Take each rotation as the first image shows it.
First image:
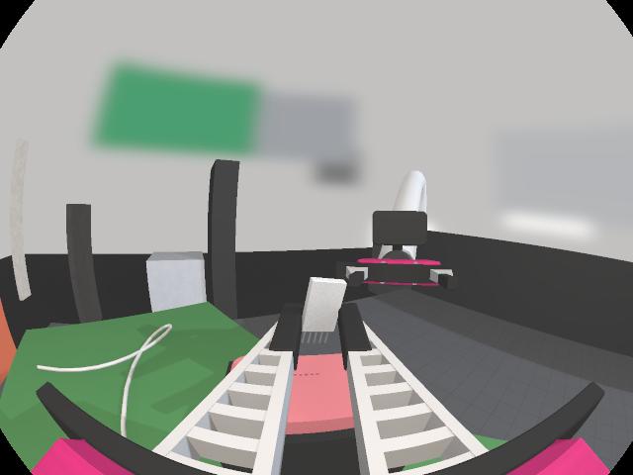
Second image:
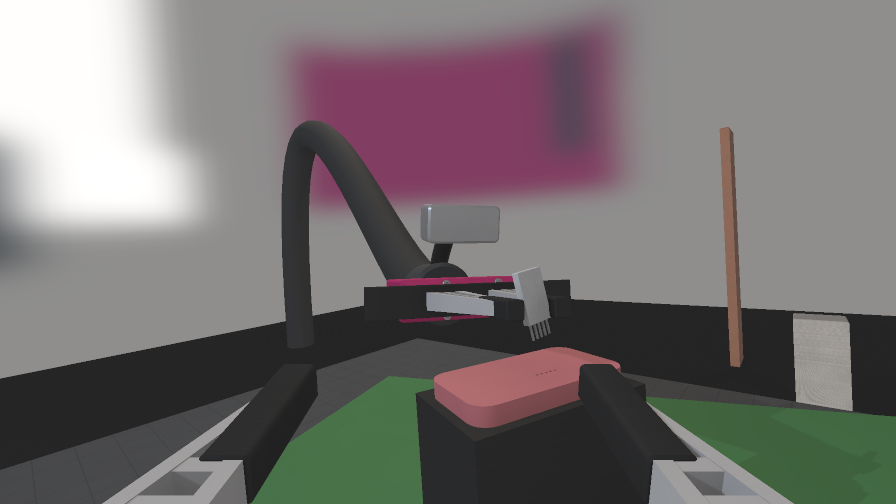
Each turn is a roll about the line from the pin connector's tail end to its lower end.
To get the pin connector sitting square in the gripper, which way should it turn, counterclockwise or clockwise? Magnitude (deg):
Clockwise, 17°
